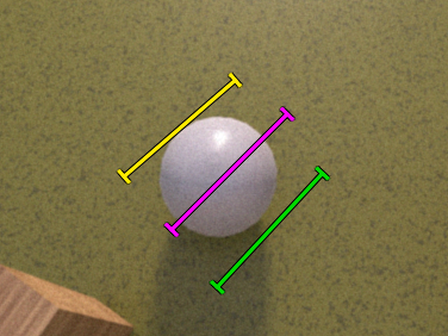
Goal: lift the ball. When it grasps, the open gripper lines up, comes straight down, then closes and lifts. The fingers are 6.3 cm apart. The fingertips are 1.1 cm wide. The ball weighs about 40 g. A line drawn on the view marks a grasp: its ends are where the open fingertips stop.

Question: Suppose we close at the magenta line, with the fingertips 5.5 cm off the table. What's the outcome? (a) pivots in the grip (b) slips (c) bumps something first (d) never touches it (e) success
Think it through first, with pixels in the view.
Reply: Open fingertips: [171, 229] and [287, 114]
Way in: clear.
Between the pads: nothing. They close 0.5 cm short of it.
Answer: d
